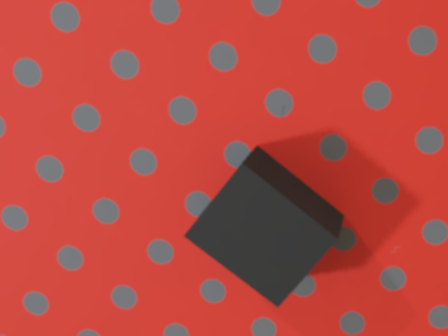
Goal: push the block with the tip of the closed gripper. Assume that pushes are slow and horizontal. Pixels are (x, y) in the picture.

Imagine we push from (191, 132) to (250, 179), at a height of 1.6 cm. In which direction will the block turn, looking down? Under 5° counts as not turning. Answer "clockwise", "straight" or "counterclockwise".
clockwise
